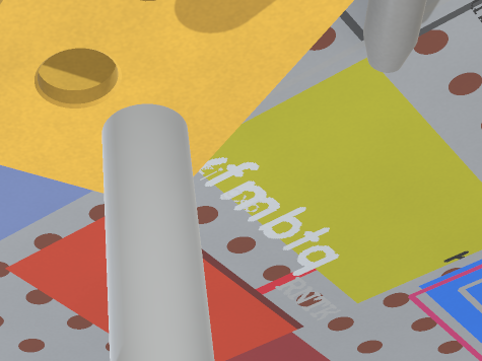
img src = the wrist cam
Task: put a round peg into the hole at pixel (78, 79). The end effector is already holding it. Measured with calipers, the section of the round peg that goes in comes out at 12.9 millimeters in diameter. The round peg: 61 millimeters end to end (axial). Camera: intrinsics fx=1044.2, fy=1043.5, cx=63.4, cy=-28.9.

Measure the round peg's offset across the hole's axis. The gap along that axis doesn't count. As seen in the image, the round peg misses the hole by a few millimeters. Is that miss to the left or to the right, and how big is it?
To the right, 9.3 mm

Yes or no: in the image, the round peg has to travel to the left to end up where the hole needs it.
Yes

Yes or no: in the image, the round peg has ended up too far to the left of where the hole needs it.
No

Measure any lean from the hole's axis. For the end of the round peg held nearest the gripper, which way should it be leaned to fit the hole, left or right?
right

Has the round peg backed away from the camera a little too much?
No
